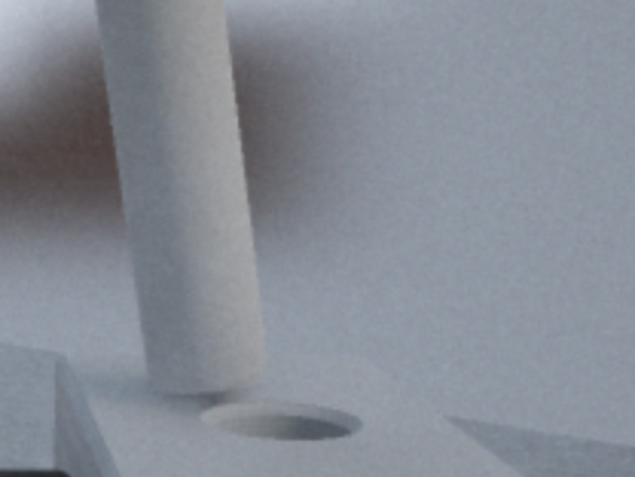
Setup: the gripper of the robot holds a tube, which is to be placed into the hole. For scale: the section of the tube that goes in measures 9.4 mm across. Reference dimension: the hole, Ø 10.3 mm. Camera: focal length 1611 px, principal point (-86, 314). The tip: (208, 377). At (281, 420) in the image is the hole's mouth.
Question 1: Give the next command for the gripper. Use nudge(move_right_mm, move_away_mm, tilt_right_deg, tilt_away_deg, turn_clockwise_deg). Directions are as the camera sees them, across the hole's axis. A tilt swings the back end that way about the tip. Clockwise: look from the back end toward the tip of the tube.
nudge(5.6, -6.2, 9, 4, 0)

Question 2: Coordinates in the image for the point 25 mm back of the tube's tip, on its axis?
(166, 60)

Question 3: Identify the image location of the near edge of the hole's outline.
(282, 437)

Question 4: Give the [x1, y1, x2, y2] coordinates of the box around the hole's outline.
[211, 404, 351, 437]

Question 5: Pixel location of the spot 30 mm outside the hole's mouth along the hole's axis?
(298, 9)

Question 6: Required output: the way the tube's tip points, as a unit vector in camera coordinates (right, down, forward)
[0.16, 0.96, 0.21]

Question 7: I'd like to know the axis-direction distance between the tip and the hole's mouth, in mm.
1.7 mm

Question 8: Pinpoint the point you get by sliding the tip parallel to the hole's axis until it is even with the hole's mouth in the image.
(207, 398)
